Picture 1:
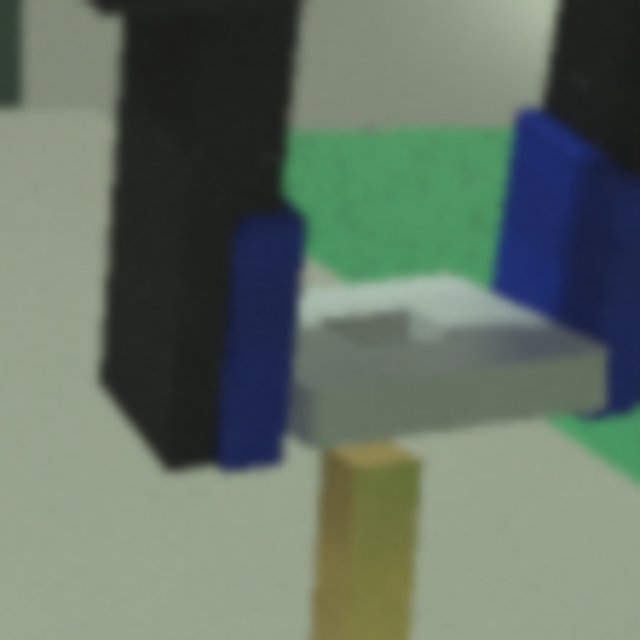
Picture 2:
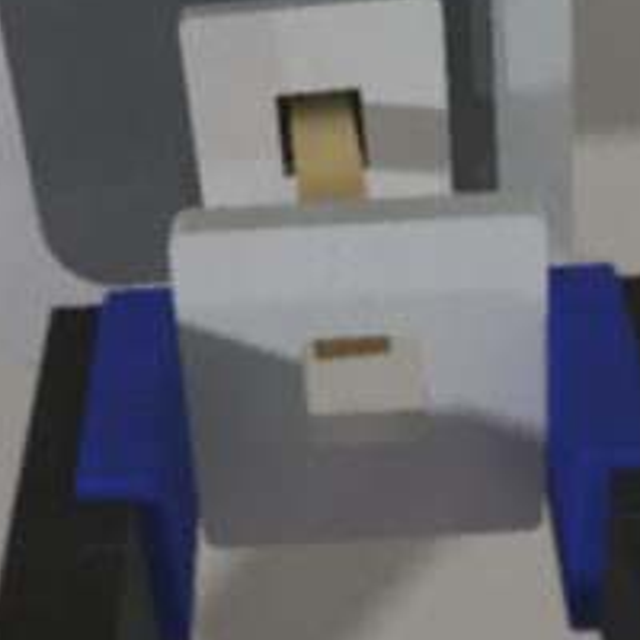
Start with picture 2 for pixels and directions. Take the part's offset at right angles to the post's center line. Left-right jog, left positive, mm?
0.8 mm

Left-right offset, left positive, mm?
-0.8 mm

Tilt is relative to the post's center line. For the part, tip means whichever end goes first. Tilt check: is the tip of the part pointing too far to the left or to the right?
right

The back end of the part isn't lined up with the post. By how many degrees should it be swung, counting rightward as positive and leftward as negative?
+3°

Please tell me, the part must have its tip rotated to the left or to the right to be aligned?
To the left.

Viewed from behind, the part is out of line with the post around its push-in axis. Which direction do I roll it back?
Counterclockwise

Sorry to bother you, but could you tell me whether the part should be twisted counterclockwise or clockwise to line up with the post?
Counterclockwise
